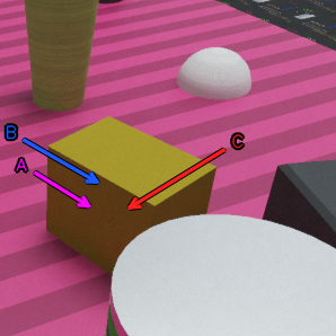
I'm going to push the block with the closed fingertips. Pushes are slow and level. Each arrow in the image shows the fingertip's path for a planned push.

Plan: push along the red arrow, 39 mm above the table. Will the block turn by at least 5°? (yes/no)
yes
